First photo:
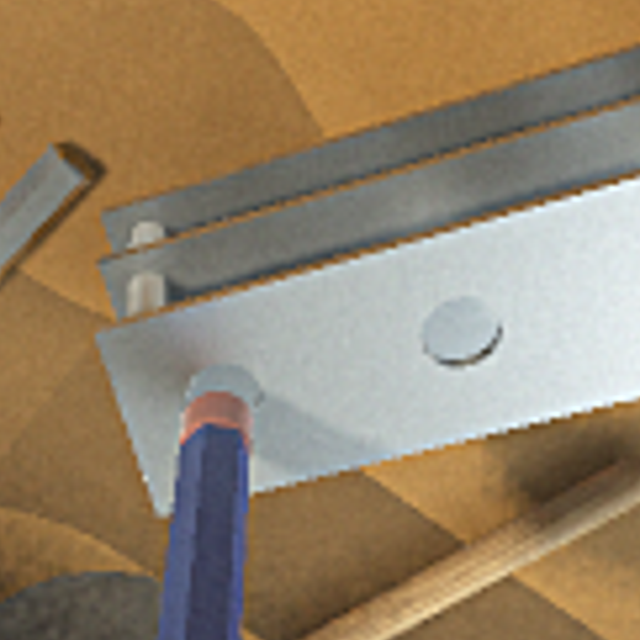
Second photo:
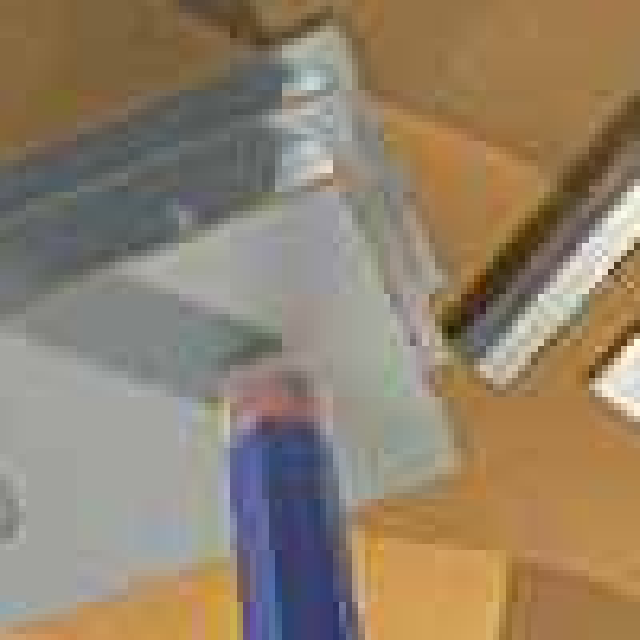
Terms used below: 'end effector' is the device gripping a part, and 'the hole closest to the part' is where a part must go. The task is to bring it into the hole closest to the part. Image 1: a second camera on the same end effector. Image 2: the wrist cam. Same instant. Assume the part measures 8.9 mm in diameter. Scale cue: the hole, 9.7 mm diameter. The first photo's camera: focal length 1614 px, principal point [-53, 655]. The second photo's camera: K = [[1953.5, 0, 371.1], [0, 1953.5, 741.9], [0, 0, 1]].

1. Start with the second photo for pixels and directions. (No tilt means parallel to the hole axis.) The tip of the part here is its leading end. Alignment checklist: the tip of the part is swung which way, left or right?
left
